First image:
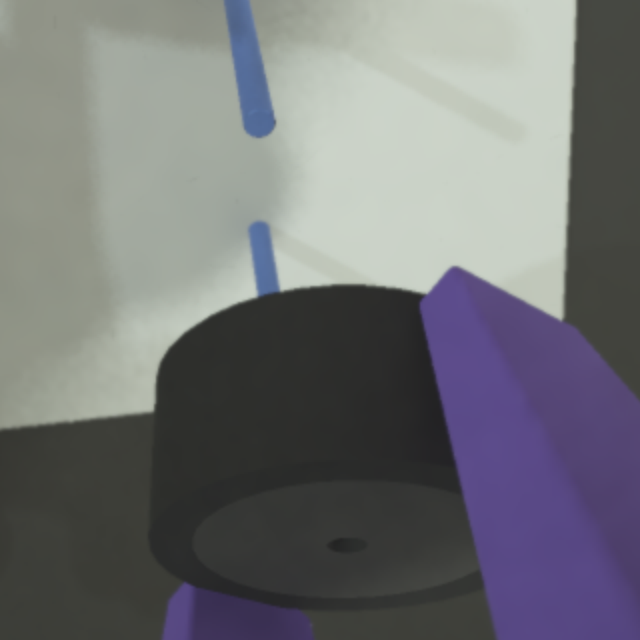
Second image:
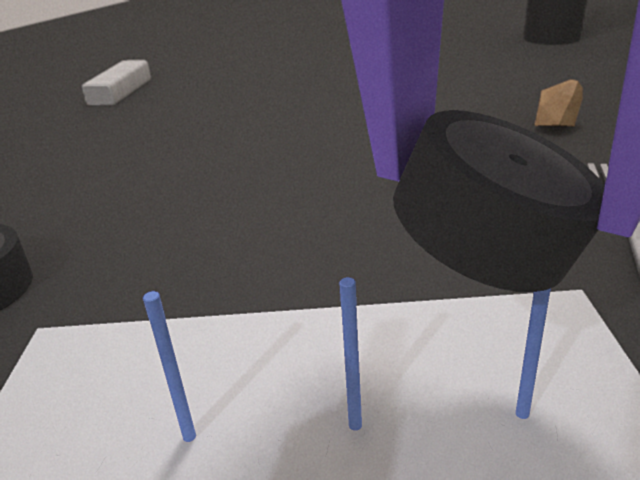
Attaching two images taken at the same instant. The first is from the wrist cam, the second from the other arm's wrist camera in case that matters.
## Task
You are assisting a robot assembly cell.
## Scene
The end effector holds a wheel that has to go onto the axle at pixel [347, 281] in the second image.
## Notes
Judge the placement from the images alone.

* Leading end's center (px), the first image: (334, 378)
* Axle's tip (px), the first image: (259, 124)
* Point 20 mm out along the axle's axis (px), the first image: (278, 228)
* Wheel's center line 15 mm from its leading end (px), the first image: (345, 514)
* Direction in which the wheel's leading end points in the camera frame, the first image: [0.01, -0.74, 0.68]
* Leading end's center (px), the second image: (477, 230)
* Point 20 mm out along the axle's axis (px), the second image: (343, 199)
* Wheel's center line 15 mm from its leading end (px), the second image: (510, 172)
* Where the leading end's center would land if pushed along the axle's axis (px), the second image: (475, 258)
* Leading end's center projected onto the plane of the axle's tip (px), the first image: (325, 337)

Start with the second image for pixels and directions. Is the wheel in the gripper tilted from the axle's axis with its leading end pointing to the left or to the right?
Left

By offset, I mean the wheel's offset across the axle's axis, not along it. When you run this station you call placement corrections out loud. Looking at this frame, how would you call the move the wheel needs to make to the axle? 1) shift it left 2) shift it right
1

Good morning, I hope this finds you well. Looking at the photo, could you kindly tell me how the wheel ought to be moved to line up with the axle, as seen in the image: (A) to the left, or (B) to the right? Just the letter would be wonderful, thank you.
A

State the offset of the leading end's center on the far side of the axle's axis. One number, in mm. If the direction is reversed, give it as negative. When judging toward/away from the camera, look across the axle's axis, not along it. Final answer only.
9.9

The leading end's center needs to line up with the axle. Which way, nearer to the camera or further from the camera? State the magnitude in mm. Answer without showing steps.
Nearer, 9.9 mm

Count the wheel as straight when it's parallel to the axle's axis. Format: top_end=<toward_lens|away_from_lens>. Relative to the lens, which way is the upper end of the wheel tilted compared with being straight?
top_end=toward_lens
